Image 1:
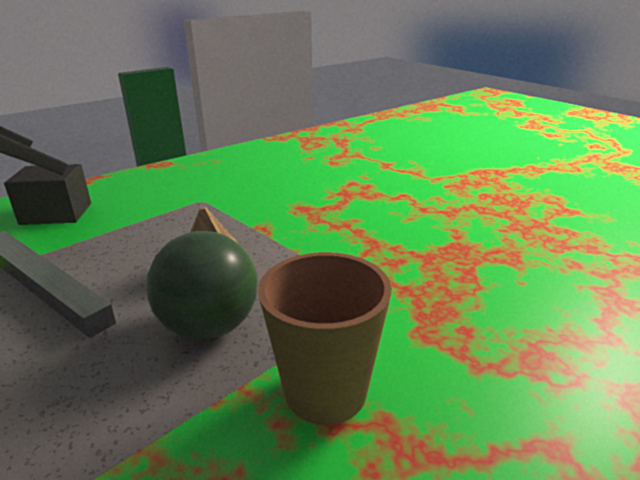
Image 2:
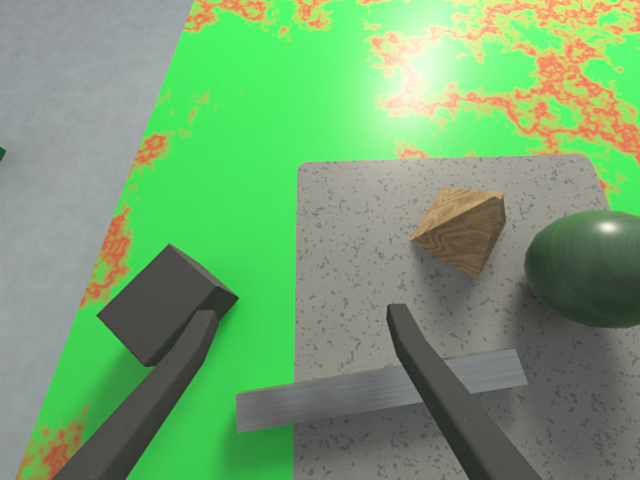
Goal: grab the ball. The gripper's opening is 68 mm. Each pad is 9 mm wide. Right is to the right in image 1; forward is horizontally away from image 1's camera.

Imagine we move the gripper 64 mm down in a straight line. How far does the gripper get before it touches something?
All the way
